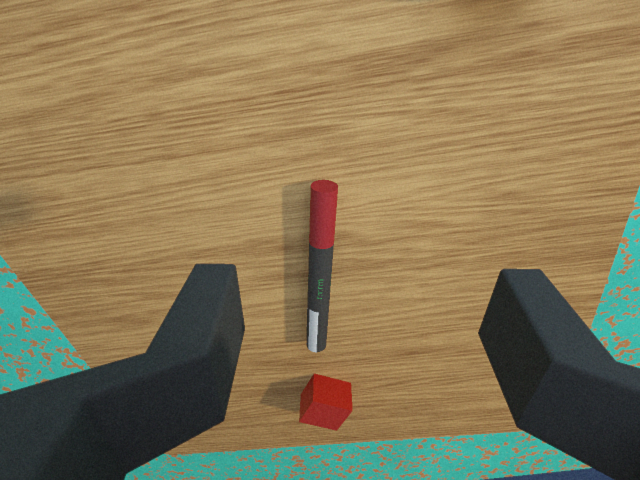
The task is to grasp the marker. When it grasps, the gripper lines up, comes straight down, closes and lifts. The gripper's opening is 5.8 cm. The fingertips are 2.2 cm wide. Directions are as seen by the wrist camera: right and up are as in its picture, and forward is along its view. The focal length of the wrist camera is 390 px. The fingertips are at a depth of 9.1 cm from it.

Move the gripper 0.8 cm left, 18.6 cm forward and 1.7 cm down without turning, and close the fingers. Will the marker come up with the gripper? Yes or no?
Yes

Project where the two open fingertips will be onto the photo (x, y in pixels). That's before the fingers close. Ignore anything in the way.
[282, 284] and [363, 285]

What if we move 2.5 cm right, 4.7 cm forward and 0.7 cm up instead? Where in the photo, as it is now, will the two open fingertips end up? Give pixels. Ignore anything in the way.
[336, 259] and [500, 262]

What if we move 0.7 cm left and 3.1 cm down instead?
[213, 431] and [460, 435]

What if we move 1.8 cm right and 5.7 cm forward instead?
[318, 276] and [470, 279]

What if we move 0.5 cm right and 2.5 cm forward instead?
[274, 287] and [469, 290]
